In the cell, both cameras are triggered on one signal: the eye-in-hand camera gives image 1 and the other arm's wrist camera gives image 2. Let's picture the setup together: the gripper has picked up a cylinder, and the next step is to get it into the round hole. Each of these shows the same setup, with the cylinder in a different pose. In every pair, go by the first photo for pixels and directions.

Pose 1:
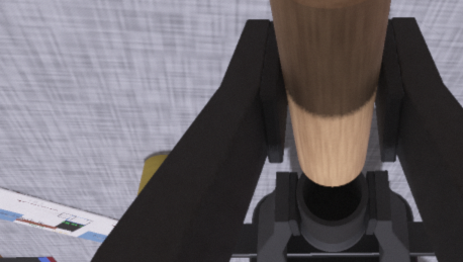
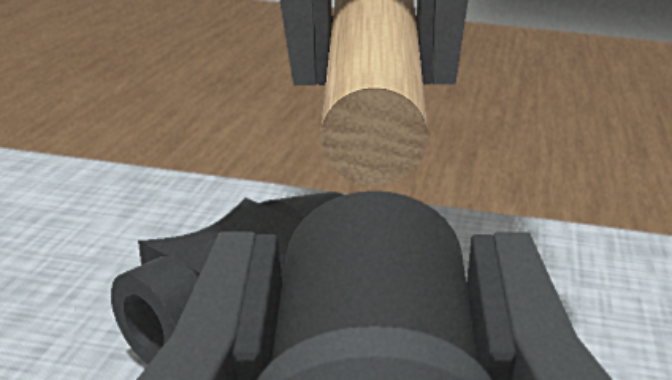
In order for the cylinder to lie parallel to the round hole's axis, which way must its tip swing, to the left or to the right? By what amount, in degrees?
0°
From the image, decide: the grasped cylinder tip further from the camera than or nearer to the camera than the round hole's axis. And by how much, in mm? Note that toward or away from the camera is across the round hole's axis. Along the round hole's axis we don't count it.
0.0 mm
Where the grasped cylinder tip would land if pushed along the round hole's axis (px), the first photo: (332, 191)
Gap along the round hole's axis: 30.6 mm

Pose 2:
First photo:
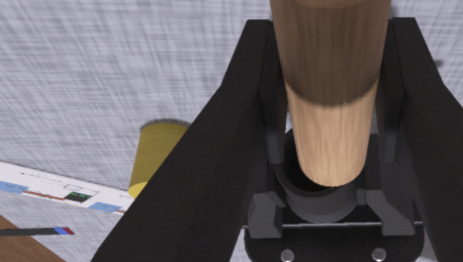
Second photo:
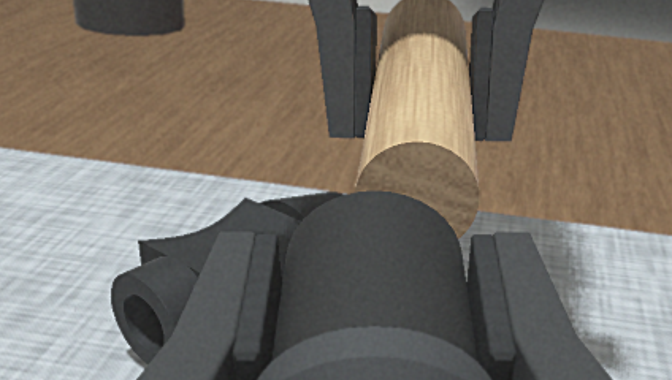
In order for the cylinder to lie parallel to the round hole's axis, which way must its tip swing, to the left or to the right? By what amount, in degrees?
Right, 5°
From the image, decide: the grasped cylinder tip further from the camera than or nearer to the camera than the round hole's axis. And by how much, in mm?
Nearer, 3.4 mm
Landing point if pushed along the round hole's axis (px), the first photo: (334, 165)
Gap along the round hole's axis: 10.9 mm

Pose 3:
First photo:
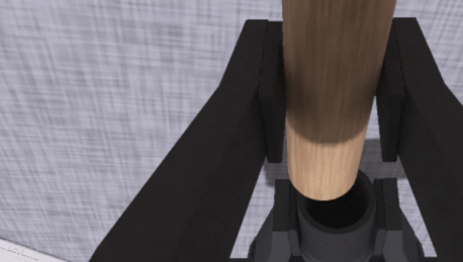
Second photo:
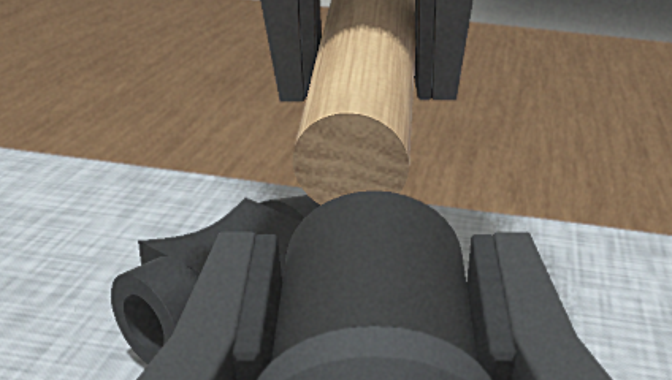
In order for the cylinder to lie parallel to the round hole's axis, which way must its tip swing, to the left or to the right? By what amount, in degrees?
Right, 3°
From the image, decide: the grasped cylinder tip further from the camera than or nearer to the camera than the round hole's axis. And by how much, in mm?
Nearer, 1.8 mm
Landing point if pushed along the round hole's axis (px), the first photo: (324, 203)
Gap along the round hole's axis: 19.7 mm

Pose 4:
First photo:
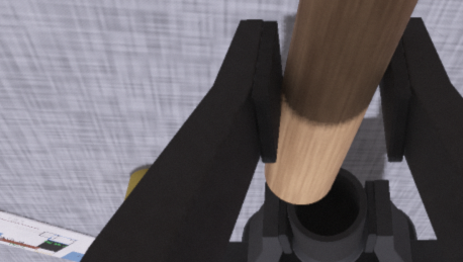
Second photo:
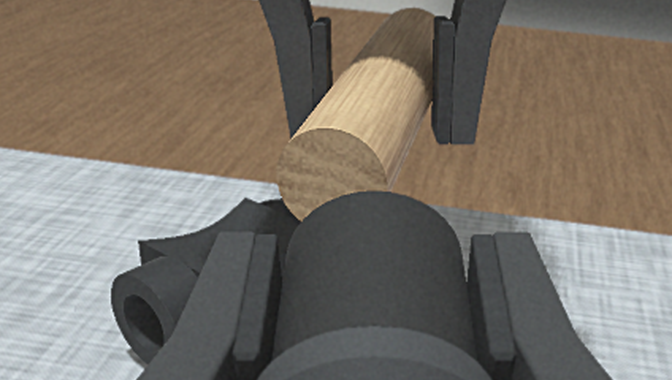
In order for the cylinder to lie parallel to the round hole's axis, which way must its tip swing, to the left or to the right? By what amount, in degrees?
Right, 13°
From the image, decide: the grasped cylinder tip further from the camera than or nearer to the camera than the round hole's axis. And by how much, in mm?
Further, 1.5 mm
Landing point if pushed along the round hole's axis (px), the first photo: (303, 199)
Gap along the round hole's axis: 19.8 mm

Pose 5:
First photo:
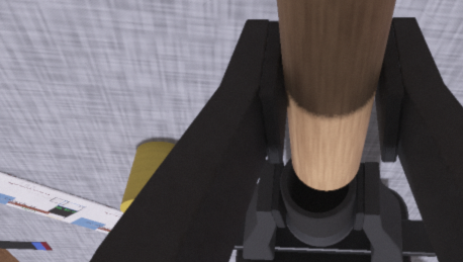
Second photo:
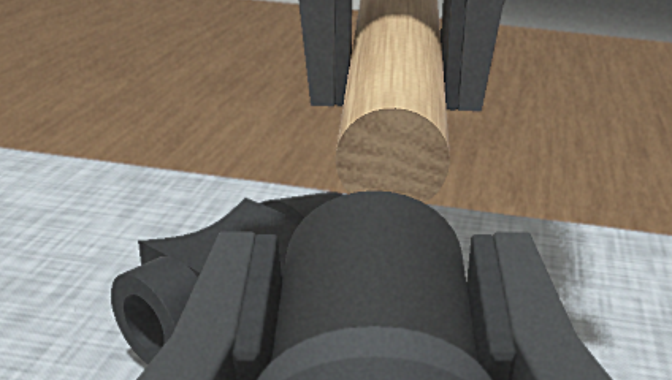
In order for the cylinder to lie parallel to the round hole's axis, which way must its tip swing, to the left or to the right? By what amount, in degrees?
Right, 2°
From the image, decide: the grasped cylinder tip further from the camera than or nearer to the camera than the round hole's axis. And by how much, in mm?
Nearer, 1.3 mm
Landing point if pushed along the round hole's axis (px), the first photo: (327, 185)
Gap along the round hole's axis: 21.9 mm
